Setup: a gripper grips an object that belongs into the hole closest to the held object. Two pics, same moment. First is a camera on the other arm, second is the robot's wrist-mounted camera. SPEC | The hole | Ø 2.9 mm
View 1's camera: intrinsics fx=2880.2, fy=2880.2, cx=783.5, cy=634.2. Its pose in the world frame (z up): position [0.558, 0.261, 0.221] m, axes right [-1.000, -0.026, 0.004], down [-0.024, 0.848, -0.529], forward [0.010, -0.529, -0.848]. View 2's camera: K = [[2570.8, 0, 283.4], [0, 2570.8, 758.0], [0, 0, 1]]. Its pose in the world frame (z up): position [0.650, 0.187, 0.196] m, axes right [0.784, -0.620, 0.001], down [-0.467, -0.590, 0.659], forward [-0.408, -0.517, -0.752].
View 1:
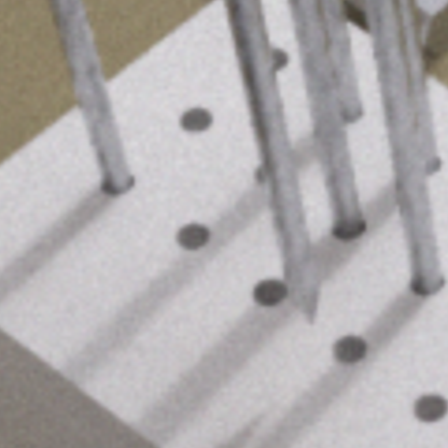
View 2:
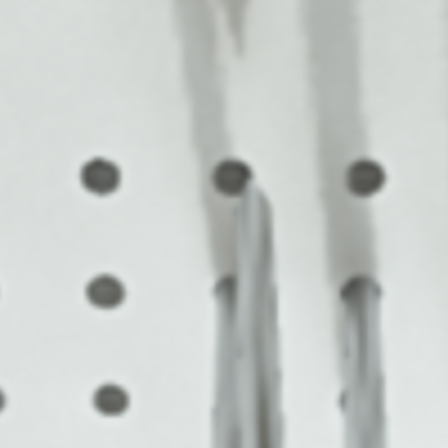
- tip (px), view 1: (311, 323)
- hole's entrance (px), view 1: (349, 349)
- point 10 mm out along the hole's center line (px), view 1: (332, 267)
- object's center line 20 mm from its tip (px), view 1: (272, 140)
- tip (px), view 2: (252, 180)
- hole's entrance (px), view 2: (232, 177)
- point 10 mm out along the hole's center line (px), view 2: (230, 254)
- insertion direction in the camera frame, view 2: [0.00, -0.66, 0.75]
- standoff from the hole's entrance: 4.2 mm
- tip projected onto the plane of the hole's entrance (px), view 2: (252, 149)
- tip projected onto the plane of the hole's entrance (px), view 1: (318, 356)

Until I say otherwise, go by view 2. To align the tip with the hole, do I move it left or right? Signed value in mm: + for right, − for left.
-1.3

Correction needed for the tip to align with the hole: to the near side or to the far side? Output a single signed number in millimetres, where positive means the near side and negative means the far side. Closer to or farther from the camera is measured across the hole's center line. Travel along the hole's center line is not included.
-2.1

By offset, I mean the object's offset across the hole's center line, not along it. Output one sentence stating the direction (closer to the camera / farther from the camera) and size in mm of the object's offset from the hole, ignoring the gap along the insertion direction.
The object is 2.1 mm closer to the camera.

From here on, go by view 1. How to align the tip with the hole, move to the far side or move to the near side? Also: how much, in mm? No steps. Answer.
0.1 mm to the far side
